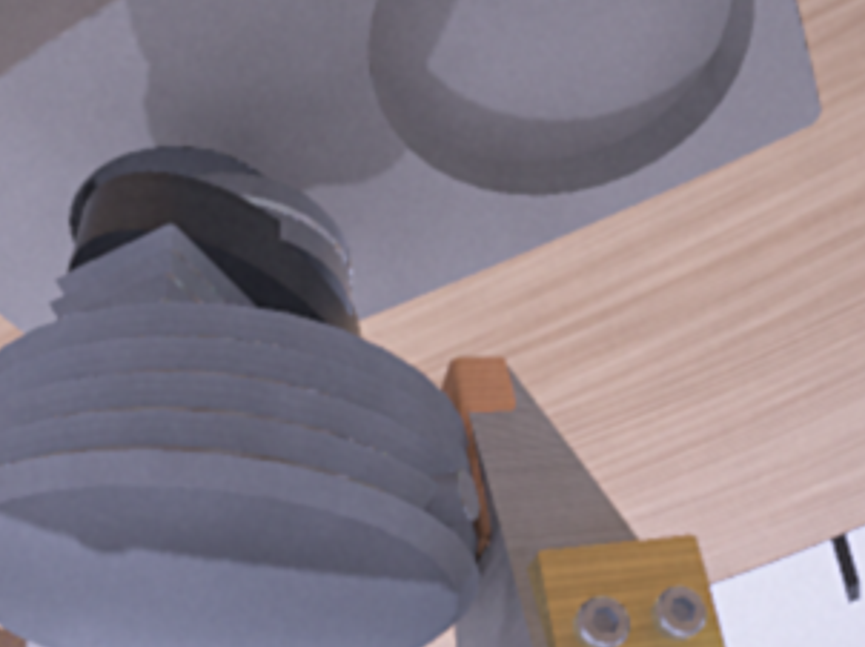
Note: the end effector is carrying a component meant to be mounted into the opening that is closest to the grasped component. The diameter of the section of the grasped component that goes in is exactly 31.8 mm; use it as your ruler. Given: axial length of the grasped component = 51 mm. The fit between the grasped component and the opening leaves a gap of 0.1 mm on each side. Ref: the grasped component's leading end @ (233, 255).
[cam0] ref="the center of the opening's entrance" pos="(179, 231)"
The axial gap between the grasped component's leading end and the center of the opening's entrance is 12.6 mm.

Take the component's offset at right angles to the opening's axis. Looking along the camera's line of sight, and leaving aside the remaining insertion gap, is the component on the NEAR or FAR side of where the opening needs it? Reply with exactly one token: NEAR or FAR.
NEAR
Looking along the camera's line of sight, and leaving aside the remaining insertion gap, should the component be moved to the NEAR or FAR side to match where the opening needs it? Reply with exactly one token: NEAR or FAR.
FAR
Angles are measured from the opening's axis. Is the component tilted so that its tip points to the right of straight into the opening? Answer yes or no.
yes
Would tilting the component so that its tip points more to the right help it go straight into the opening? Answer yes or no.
no
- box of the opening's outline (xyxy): [75, 151, 284, 299]
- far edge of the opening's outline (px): (178, 299)
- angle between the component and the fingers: 5 deg
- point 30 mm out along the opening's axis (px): (167, 393)
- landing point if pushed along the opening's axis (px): (234, 193)
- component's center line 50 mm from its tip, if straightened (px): (224, 603)
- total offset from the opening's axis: 11.6 mm
